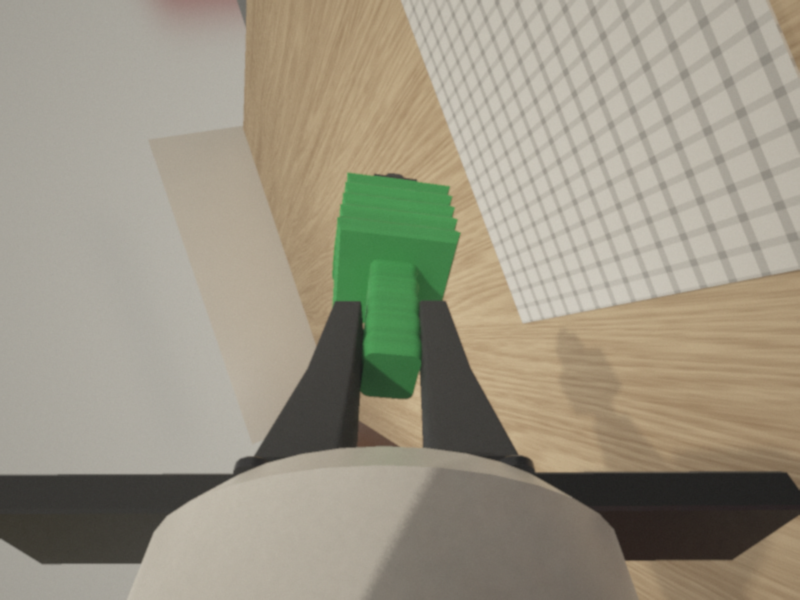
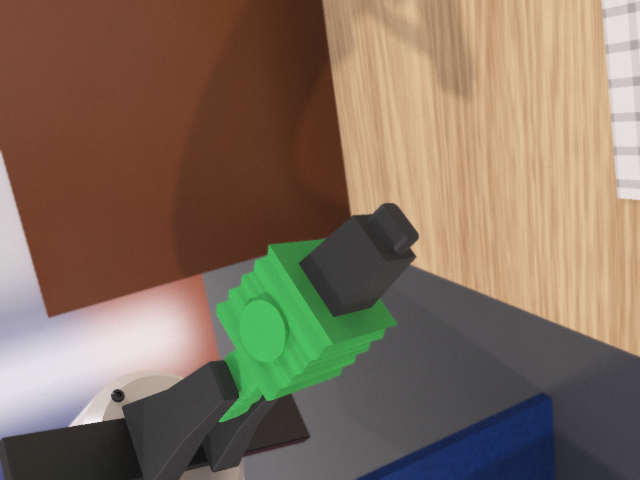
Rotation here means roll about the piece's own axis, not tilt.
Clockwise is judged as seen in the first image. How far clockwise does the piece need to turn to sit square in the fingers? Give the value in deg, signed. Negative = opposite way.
-8
